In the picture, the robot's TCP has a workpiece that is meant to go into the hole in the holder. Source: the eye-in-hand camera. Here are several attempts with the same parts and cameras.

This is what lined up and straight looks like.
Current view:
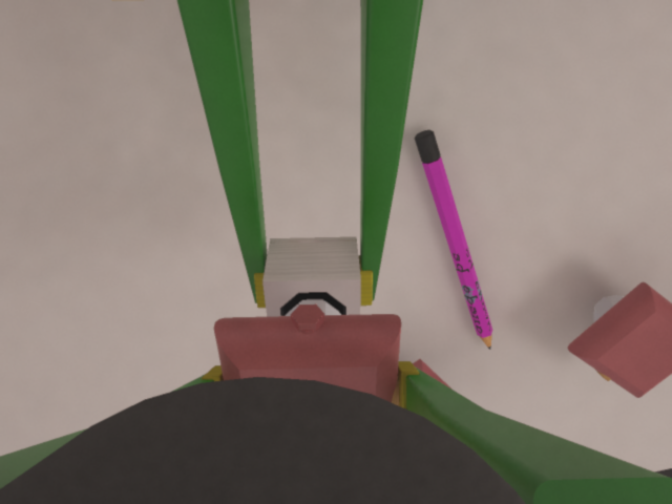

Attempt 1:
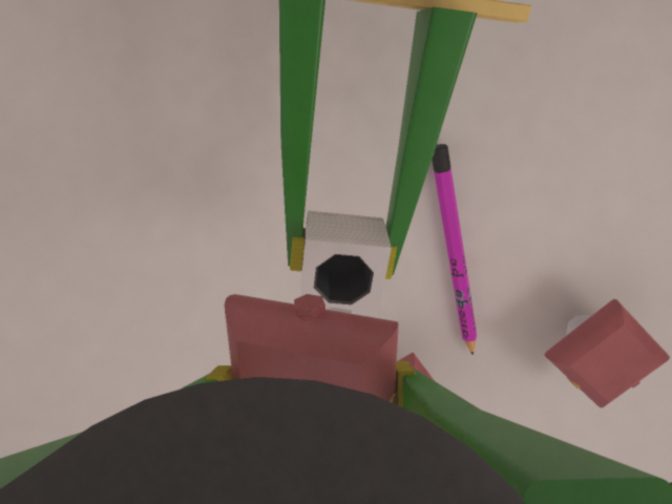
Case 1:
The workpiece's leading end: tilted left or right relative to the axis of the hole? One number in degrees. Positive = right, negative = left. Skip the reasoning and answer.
20

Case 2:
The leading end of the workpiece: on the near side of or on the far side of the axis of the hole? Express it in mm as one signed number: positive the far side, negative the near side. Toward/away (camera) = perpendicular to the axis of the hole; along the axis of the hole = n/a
4.1
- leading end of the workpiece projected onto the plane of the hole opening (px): x=340, y=288

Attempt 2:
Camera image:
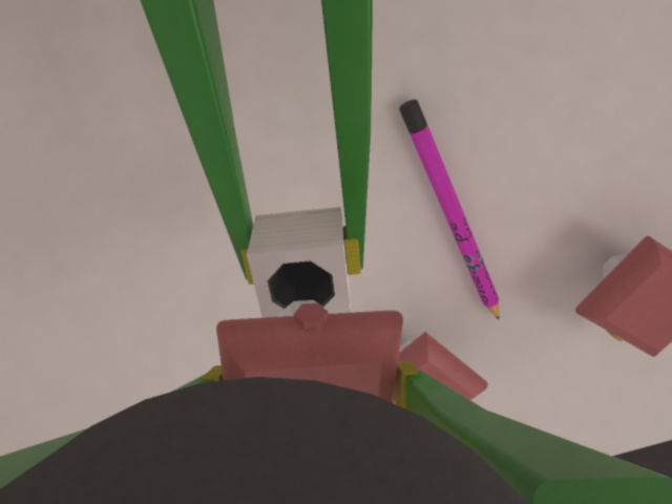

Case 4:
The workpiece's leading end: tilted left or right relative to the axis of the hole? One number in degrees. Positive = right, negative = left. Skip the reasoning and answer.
-6

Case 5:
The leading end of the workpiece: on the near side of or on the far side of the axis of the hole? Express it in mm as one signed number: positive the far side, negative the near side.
8.6
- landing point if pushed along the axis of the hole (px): x=304, y=305

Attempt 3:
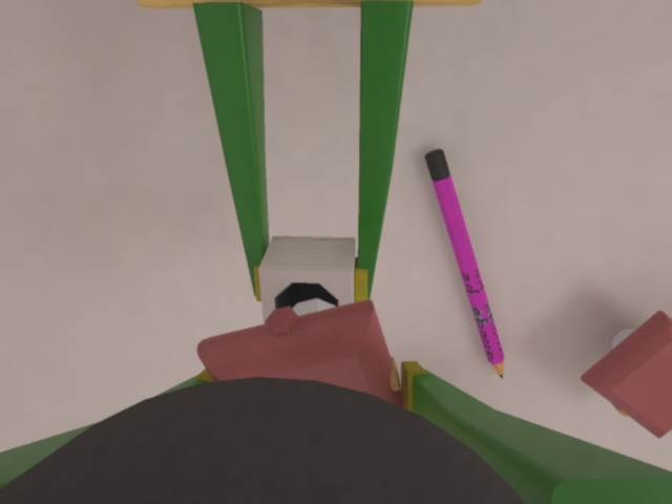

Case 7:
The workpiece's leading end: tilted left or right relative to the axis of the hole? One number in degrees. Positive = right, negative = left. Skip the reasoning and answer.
-7

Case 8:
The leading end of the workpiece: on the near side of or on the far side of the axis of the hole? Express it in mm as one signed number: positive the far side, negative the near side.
-1.0
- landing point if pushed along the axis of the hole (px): x=316, y=309

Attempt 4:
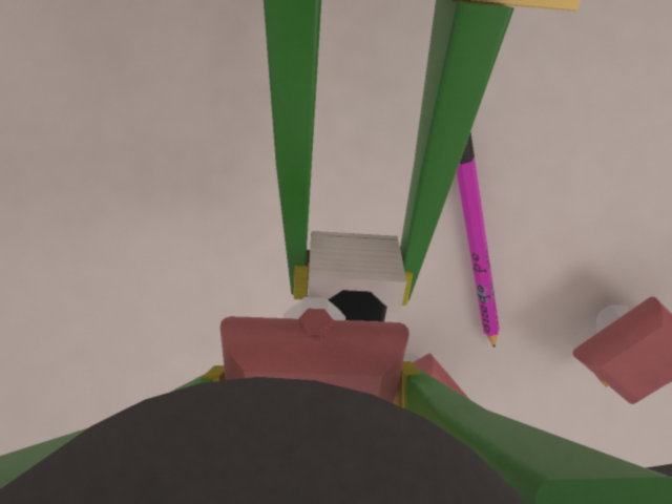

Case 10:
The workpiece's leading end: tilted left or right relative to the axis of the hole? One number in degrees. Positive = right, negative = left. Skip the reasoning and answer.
0

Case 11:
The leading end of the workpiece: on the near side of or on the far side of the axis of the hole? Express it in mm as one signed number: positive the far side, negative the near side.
-1.4
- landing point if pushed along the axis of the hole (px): x=314, y=313

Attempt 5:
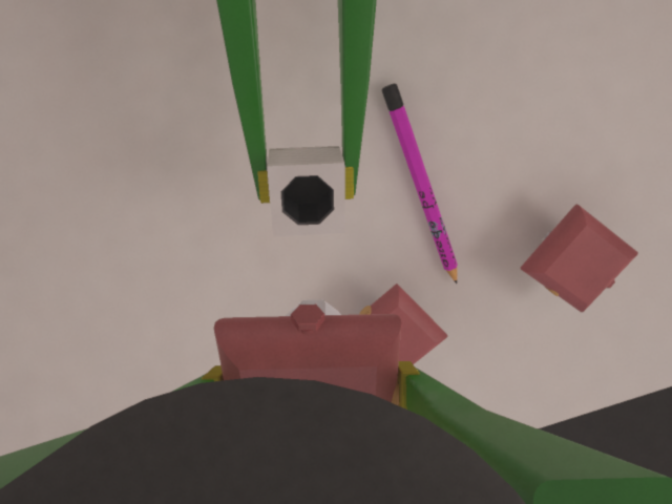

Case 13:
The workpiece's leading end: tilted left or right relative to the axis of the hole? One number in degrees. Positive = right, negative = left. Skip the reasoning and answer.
4

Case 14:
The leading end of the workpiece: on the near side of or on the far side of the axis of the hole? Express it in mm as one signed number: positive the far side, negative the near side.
22.5
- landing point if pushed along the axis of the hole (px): x=308, y=243

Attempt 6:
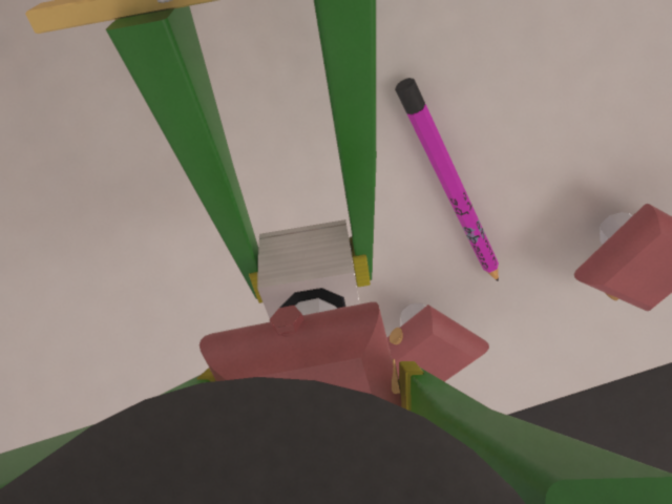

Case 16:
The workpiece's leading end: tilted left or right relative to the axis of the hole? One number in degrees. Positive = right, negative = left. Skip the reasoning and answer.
4

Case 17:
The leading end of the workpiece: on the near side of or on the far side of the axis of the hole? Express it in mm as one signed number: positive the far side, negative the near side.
0.0
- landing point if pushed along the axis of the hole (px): x=314, y=310

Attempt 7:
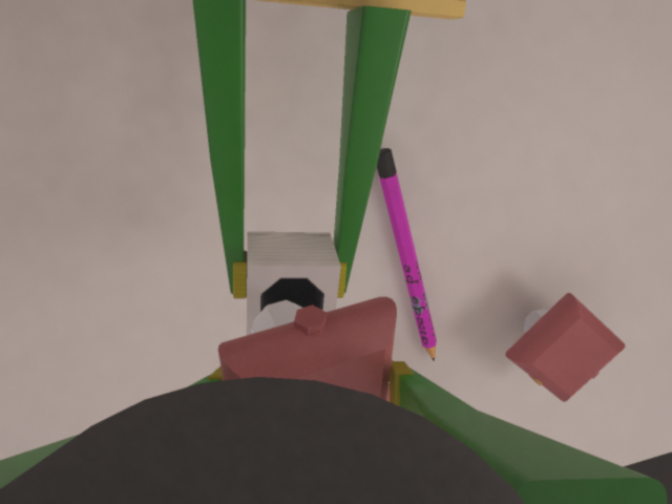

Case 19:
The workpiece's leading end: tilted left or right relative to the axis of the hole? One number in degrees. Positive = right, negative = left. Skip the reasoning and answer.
-15

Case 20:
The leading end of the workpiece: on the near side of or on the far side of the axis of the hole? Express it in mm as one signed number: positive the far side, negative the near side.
-0.8
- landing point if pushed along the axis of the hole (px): x=276, y=304
